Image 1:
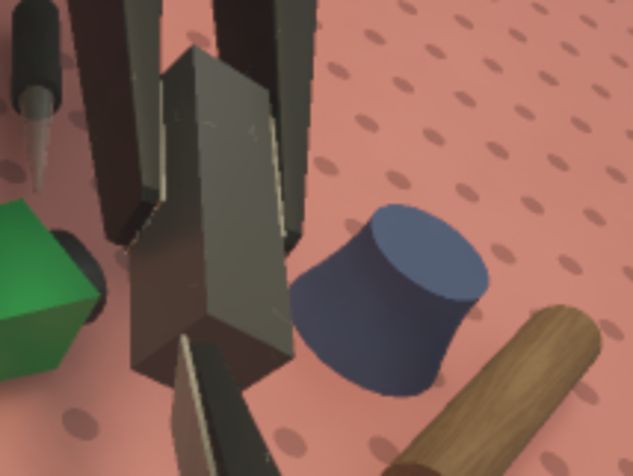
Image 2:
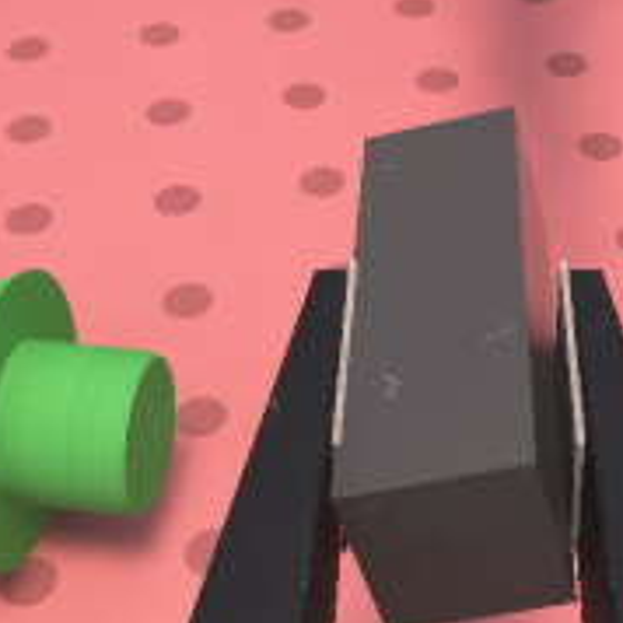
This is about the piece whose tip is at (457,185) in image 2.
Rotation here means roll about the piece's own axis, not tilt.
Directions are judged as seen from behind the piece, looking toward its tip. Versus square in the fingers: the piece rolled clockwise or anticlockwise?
anticlockwise

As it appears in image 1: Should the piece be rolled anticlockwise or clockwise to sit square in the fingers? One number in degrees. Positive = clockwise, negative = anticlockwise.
-14

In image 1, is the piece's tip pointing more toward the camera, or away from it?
toward
